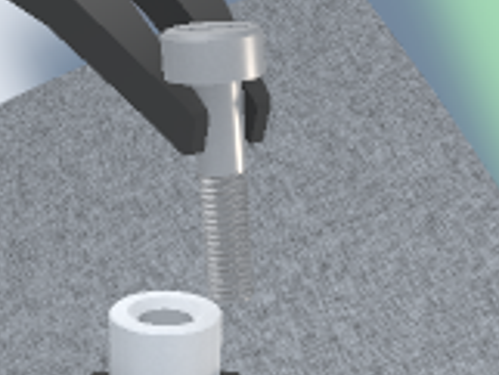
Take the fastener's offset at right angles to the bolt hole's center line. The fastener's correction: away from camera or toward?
Toward the camera.
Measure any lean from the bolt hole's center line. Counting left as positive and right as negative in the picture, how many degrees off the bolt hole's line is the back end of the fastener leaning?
5°
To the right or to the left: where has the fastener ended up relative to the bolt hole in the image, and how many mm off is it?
To the right, 13 mm
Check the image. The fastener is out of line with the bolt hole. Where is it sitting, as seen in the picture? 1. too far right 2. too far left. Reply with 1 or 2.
1
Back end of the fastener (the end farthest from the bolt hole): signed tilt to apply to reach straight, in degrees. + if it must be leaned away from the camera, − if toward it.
4°
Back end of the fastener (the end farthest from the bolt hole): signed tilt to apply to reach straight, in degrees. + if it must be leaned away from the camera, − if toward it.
4°
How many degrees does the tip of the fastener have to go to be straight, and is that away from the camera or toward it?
4°, toward the camera
